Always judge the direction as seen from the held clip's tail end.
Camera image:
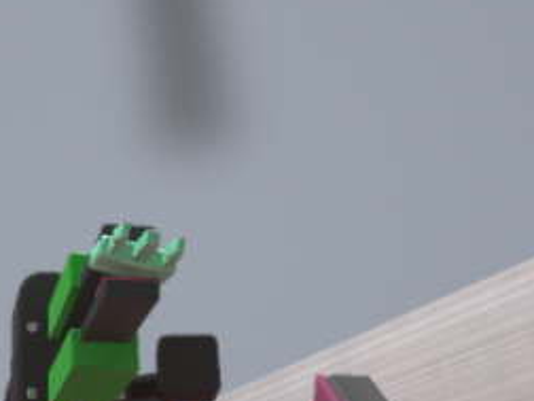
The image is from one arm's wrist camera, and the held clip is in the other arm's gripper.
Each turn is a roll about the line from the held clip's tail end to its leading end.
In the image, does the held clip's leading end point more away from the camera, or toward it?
Toward

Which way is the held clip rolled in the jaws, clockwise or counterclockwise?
Counterclockwise
